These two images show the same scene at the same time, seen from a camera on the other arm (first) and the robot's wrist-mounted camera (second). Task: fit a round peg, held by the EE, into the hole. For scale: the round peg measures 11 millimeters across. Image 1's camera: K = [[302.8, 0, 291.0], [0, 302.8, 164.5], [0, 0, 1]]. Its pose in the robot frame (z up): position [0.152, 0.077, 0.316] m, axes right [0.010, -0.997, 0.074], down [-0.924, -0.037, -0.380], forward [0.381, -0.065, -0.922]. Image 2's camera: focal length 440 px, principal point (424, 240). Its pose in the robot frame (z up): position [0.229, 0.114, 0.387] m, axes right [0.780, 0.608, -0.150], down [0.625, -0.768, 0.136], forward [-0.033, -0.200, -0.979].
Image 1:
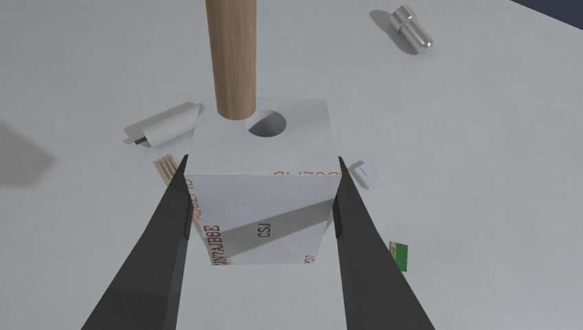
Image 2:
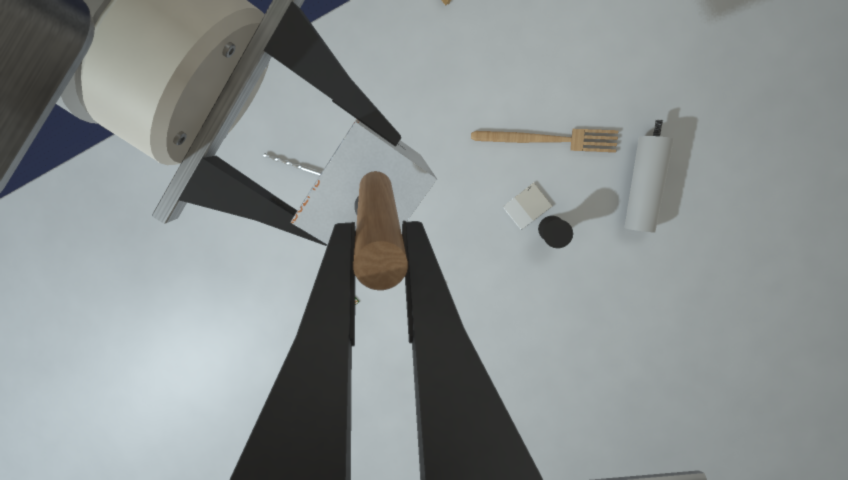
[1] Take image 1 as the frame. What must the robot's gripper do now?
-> Move the round peg 9 mm right and 4 mm to the far side. Then guide it straight in.
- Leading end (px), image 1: (236, 108)
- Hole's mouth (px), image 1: (265, 122)
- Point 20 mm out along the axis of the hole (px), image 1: (266, 66)
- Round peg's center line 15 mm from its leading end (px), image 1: (234, 59)
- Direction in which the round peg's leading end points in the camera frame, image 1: [-0.09, 0.68, 0.73]
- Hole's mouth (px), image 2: (372, 206)
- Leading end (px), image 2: (375, 187)
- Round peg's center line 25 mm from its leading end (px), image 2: (377, 208)
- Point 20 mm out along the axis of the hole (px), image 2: (372, 222)
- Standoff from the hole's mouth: 9 mm
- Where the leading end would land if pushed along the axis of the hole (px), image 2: (375, 181)
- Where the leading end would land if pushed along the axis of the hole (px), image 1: (238, 131)
